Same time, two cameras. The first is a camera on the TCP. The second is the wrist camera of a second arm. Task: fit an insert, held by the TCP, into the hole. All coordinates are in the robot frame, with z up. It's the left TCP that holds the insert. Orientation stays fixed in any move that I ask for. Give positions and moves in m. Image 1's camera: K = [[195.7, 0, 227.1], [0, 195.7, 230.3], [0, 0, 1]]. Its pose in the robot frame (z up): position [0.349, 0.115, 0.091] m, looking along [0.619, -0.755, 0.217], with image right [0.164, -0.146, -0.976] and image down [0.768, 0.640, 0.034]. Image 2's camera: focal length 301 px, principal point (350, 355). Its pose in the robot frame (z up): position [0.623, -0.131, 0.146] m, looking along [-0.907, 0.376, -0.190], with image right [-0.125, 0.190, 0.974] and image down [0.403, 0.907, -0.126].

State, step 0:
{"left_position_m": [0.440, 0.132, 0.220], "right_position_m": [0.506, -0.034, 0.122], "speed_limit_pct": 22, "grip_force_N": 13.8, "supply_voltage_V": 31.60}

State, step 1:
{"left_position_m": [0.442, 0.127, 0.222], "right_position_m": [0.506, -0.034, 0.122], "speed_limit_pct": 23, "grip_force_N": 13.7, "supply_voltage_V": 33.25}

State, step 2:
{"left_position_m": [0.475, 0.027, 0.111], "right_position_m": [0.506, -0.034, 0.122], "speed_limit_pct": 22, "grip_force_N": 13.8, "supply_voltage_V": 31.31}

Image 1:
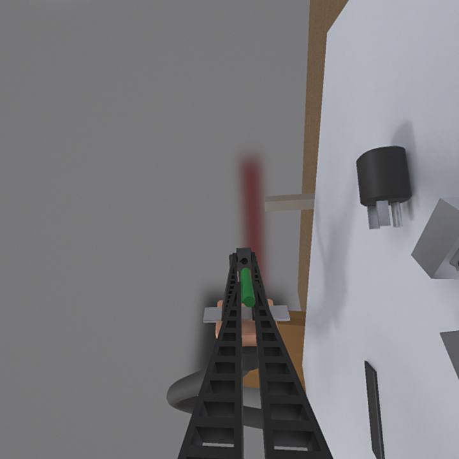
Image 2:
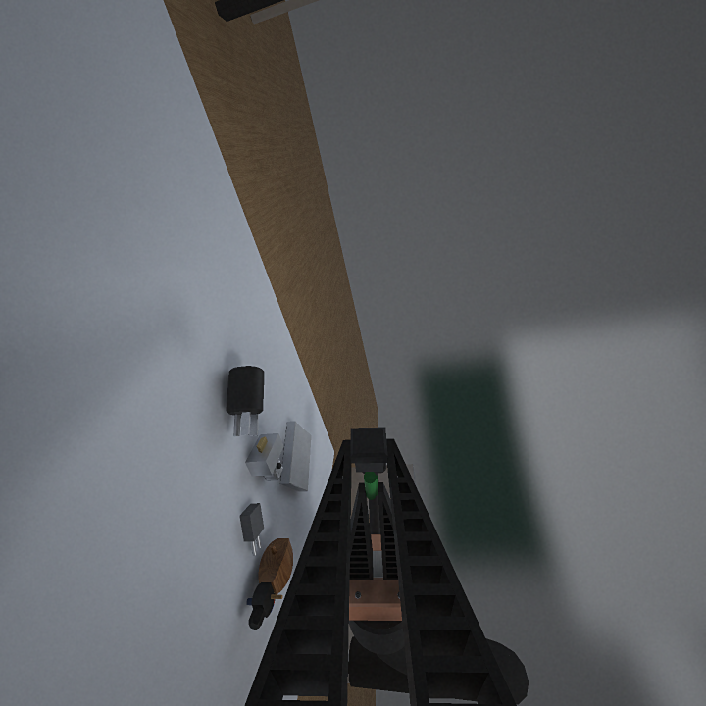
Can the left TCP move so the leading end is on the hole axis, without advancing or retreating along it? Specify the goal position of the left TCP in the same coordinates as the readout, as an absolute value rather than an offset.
[0.475, 0.027, 0.111]

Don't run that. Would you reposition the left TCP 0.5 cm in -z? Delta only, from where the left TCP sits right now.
[0.000, 0.000, -0.005]
